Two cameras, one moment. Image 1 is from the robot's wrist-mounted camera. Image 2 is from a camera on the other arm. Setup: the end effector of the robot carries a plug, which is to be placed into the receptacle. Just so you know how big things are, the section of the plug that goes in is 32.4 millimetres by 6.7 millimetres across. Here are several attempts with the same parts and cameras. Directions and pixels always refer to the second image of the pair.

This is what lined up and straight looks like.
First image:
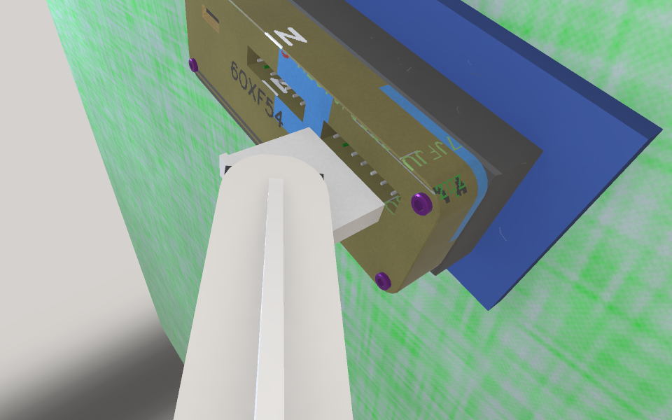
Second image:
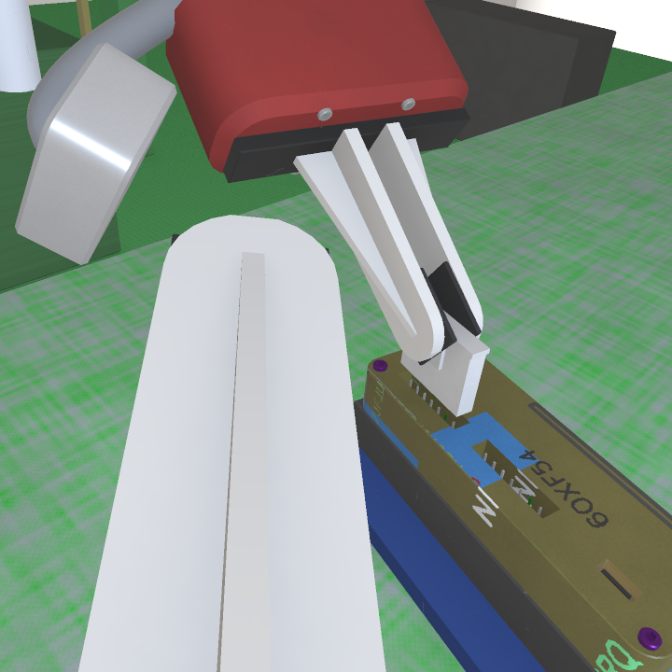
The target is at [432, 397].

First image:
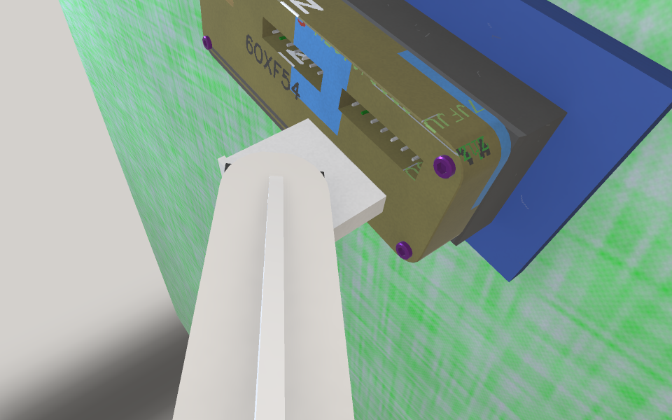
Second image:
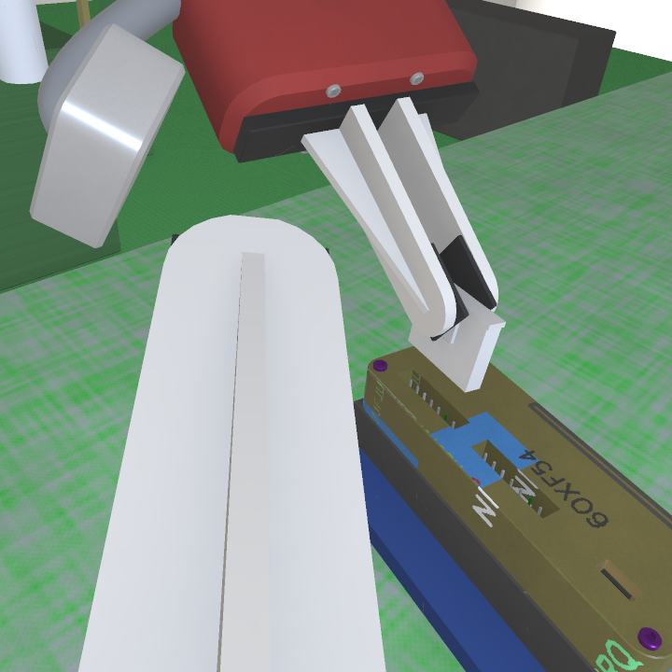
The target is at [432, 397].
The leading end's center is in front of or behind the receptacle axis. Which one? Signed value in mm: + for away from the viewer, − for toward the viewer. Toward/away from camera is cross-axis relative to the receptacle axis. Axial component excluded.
+4
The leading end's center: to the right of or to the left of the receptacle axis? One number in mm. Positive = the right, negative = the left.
+1
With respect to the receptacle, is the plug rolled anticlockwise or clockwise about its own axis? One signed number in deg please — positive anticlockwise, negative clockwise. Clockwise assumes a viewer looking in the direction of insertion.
0
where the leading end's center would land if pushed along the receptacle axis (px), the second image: [436, 390]
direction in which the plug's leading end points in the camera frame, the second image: [-0.17, 0.83, 0.52]

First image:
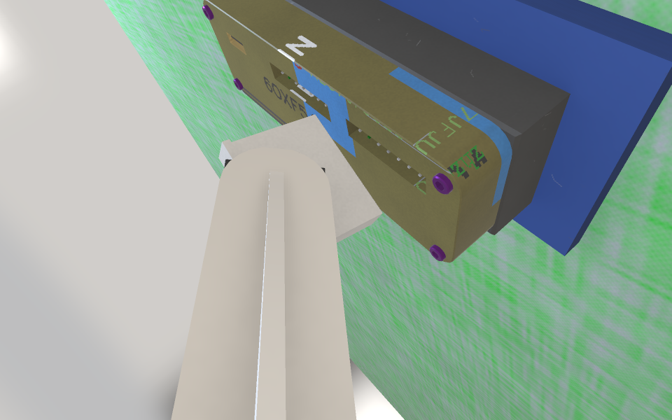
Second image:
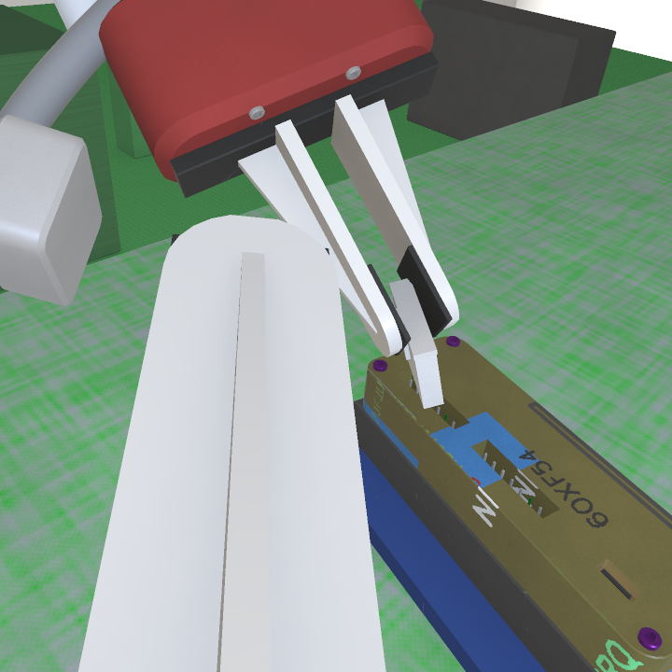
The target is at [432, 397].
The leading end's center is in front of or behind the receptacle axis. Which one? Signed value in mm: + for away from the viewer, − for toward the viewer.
-4
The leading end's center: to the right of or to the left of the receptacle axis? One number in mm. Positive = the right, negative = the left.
-5
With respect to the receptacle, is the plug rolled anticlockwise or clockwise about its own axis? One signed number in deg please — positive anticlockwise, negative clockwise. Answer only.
-22
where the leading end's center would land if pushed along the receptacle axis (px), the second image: [415, 402]
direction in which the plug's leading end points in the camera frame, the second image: [0.20, 0.68, 0.70]

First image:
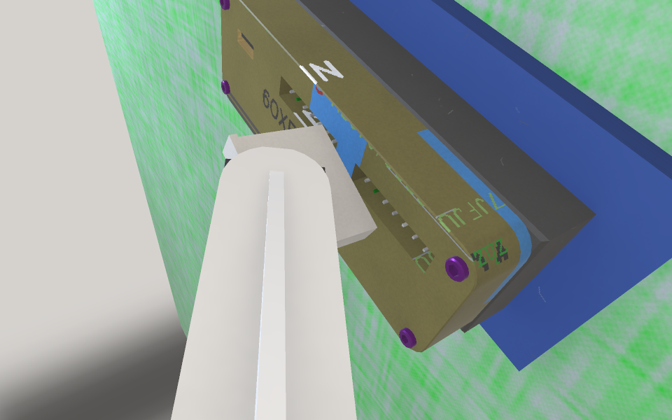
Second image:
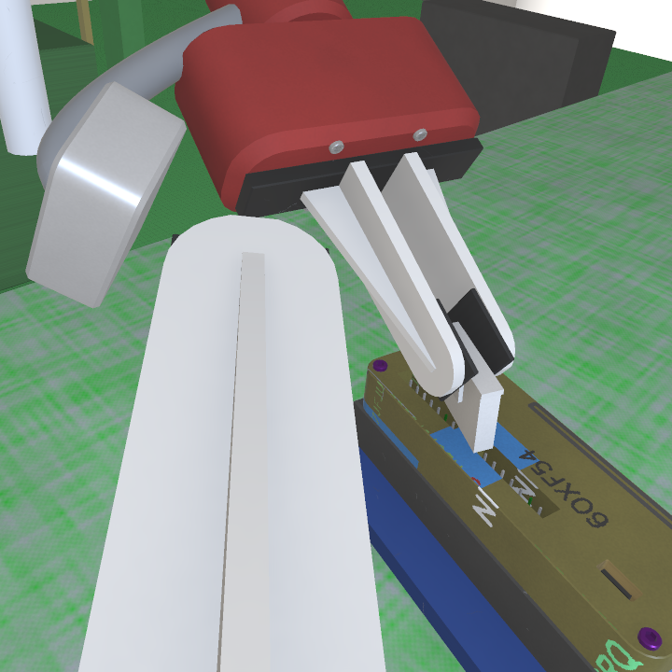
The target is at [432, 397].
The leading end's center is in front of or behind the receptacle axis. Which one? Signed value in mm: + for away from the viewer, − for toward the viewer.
-10
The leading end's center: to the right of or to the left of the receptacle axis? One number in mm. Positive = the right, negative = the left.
+12
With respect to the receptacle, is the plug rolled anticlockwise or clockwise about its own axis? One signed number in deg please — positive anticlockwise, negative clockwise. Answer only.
-16
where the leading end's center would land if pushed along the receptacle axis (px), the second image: [460, 423]
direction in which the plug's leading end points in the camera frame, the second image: [0.05, 0.77, 0.64]

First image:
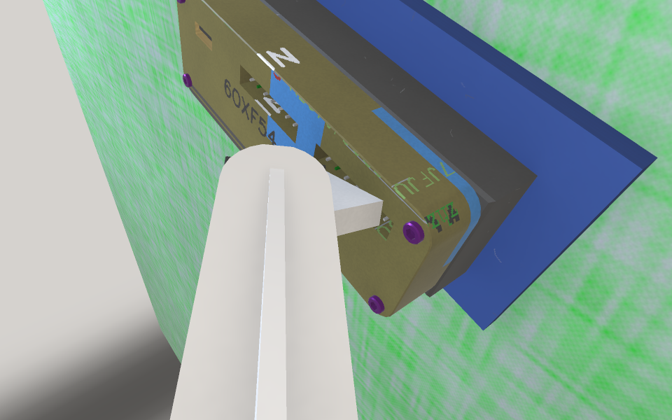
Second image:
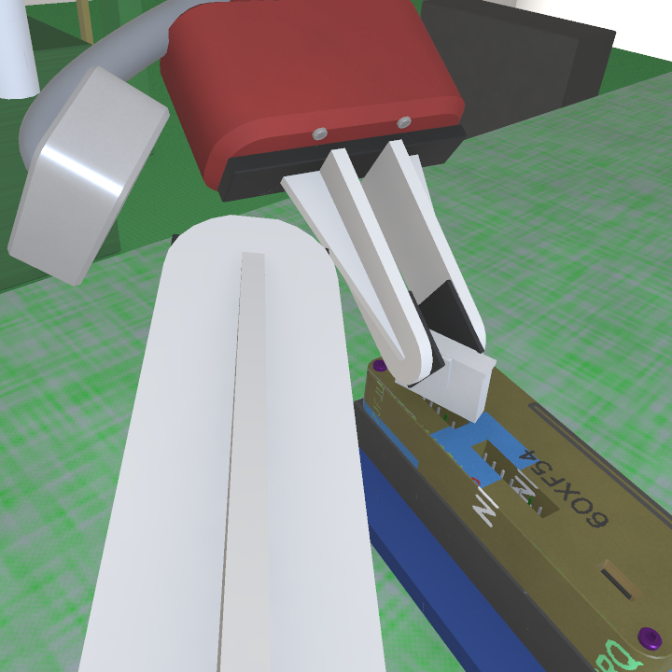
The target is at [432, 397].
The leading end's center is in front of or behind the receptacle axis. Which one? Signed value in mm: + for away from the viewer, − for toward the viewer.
0
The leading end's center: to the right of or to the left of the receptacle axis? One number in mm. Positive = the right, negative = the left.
+2
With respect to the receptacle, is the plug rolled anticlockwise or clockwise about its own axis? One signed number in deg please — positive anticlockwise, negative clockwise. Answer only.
+23
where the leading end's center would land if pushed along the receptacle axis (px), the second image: [437, 399]
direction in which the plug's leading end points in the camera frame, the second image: [0.04, 0.68, 0.73]
